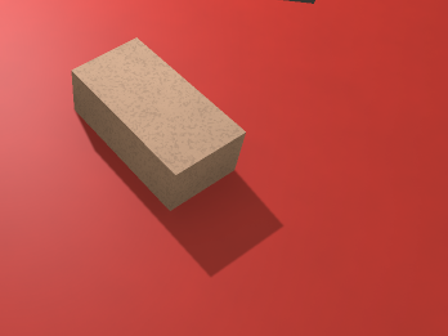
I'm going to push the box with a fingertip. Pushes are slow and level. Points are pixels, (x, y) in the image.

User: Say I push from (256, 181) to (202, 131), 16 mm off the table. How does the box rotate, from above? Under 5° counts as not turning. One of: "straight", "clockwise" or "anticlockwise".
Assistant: anticlockwise
